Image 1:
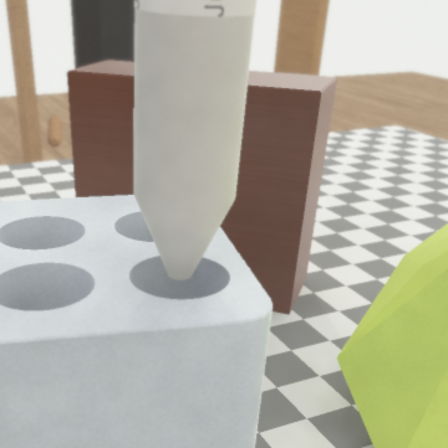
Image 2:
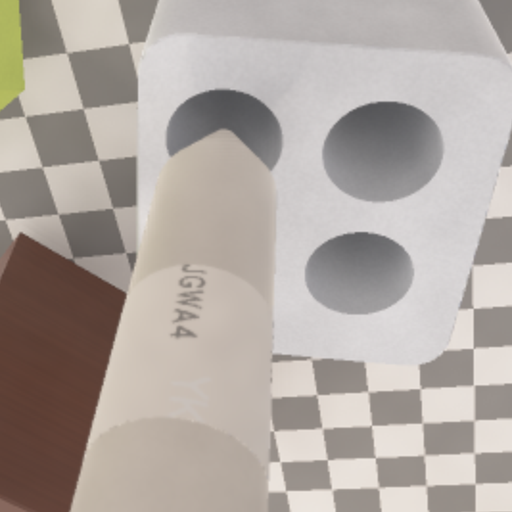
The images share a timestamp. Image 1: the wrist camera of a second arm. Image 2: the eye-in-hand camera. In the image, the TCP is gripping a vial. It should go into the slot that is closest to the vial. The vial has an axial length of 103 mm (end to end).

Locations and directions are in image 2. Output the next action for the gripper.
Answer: It's lined up and straight, so guide it straight in.
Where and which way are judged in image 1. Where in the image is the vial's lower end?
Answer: (179, 274)
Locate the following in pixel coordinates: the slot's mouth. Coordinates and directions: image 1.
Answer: (179, 275)
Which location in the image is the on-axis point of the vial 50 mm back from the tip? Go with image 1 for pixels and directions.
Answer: (194, 15)
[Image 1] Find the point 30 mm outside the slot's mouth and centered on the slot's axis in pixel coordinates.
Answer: (183, 134)
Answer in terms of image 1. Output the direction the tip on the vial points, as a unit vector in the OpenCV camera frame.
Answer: [-0.04, 0.83, 0.56]
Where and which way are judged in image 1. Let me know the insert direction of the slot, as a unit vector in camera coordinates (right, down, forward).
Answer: [-0.01, 0.85, 0.53]
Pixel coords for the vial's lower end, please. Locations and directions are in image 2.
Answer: (223, 141)
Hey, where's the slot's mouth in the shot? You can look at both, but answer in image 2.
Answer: (223, 141)
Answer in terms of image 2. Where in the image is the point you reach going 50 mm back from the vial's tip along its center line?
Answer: (197, 320)
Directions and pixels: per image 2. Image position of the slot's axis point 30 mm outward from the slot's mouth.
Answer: (213, 240)
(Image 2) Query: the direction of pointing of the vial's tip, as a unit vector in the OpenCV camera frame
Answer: [0.11, -0.52, 0.85]
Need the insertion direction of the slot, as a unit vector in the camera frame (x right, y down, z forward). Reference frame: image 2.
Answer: [0.10, -0.55, 0.83]
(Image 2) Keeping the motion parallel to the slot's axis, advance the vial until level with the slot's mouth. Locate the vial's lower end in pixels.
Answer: (223, 140)
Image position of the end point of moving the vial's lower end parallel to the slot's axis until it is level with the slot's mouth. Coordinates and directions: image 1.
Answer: (179, 275)
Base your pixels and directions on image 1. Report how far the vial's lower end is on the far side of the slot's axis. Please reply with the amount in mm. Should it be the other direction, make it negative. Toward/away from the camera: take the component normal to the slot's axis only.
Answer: -0.1
